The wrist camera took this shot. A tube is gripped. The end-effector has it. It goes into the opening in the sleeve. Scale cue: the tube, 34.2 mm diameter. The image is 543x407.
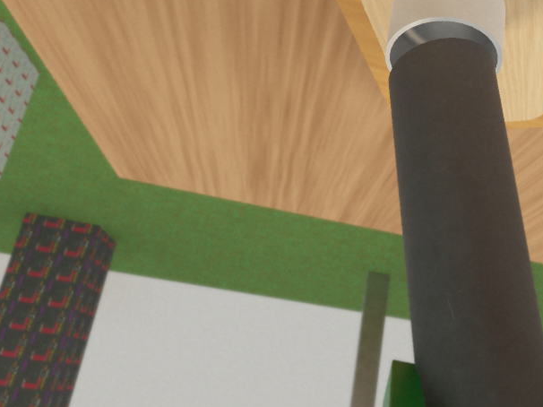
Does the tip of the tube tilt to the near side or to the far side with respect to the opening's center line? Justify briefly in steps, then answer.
If it were straight, the tube would be seen about 53° from end-on
It's seen about 51° from end-on
Its back end leans 53 - 51 = 2° to the near side, so its tip points to the far side
So: far side

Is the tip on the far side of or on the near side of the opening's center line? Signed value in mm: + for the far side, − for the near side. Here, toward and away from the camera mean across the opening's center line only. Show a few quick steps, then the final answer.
Tip at (440, 77), opening at (442, 61)
Gap along the axis ≈ 5.3 mm
Pushed straight in, it lands at (442, 64)
Its miss has a component of 2.6 px to the far side
Scale that way ≈ 2.08 px/mm
Offset = 2.6 / 2.08 = 1.2 mm
So: 1.2

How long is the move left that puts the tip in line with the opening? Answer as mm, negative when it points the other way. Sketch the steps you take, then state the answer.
Tip at (440, 77), opening at (442, 61)
Gap along the axis ≈ 5.3 mm
Pushed straight in, it lands at (442, 64)
Its miss has a component of 0.3 px left
Scale that way ≈ 3.08 px/mm
Offset = 0.3 / 3.08 = 0.1 mm
So: -0.1

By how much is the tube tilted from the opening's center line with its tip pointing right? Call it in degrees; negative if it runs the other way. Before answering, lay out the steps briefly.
Tip at (440, 77)
50 mm back along its center line: (460, 219)
If it were straight, that would be at (426, 221)
The difference has a component of 33.2 px right
At about 3.44 px/mm, that's 33.2 / 3.44 = 9.7 mm
Its back end leans asin(9.7 / 50) = 11° that way, so its tip points left
So: -11
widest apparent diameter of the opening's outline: 108 px
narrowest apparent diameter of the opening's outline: 73 px
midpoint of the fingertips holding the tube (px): (480, 399)
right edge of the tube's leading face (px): (493, 72)
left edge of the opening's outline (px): (389, 58)
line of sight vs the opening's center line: 51°
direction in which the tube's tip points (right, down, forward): [-0.07, -0.94, 0.33]
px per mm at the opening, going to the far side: 2.1
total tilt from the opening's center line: 11°
